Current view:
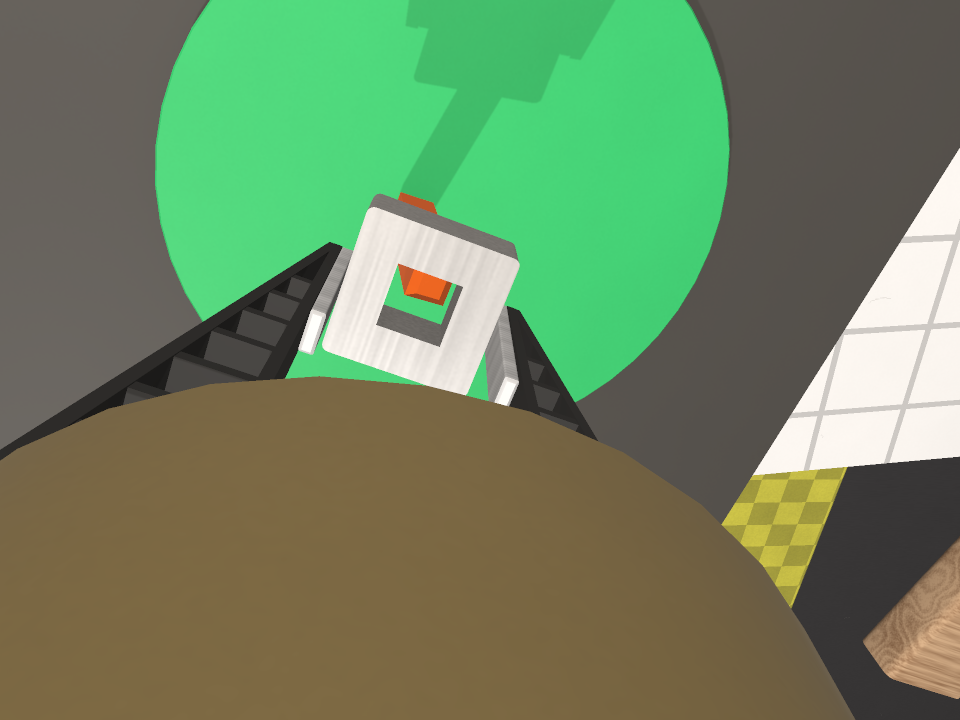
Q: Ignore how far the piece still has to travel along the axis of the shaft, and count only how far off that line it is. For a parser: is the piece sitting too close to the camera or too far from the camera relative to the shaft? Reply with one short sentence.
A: It is too close to the camera.
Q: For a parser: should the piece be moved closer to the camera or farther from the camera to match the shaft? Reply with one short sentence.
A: It should be moved farther from the camera.
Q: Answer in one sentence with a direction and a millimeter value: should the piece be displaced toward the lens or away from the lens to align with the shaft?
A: It should be displaced 2.4 mm away from the lens.
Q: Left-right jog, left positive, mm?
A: -1.9 mm
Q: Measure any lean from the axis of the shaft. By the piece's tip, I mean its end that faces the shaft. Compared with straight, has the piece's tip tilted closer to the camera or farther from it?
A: Farther from the camera.
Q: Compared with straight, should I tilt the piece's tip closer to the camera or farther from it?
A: Closer to the camera.
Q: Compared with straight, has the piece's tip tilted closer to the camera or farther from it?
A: Farther from the camera.
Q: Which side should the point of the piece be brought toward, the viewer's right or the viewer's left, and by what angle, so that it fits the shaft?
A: The viewer's left, 6°
